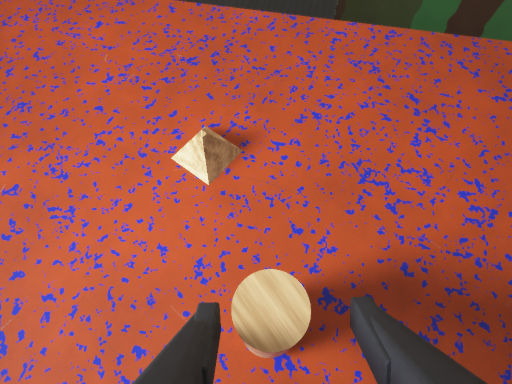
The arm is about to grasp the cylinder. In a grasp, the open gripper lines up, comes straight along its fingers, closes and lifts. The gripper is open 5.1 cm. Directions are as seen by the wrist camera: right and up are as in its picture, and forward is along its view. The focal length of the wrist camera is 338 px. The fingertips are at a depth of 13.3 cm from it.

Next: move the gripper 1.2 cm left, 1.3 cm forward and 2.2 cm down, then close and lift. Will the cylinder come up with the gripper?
No

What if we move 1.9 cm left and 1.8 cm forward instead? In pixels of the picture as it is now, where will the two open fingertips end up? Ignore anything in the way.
(182, 302) and (296, 298)

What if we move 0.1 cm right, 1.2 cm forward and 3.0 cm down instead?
(226, 375) and (345, 371)

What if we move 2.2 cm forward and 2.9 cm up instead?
(225, 235) and (336, 231)
